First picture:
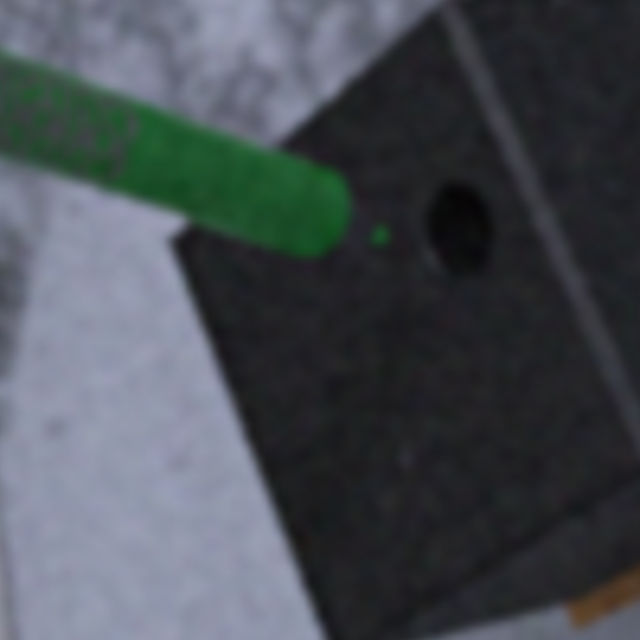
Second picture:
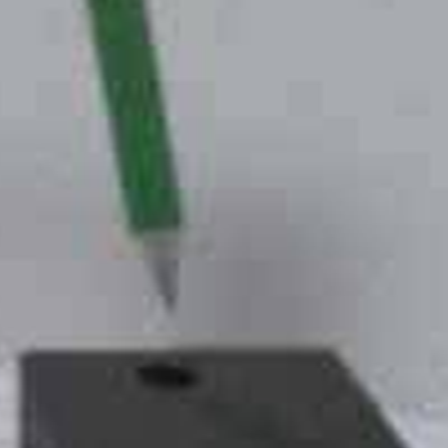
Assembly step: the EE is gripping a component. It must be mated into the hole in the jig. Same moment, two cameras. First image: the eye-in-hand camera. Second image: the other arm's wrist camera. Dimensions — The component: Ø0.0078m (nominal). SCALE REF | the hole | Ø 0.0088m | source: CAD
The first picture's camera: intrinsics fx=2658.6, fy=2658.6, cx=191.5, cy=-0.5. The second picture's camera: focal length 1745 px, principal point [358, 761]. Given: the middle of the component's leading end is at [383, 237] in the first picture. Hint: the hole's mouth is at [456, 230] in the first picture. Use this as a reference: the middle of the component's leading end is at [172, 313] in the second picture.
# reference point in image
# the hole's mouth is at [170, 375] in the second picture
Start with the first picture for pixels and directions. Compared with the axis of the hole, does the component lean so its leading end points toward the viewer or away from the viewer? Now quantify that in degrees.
Away, 14 deg
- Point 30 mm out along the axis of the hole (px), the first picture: [200, 265]
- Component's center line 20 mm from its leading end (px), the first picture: [248, 190]
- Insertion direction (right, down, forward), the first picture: [0.78, -0.04, 0.63]
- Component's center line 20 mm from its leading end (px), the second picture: [144, 158]
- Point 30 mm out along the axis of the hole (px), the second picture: [183, 156]
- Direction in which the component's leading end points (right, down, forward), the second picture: [0.14, 0.92, 0.35]
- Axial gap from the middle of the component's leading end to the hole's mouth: 8.9 mm
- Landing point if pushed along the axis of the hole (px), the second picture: [168, 375]
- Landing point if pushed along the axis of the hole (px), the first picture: [455, 227]
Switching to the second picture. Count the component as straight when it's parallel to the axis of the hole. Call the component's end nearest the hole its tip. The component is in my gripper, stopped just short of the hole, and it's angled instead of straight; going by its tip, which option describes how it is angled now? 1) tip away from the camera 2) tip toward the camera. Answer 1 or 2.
2
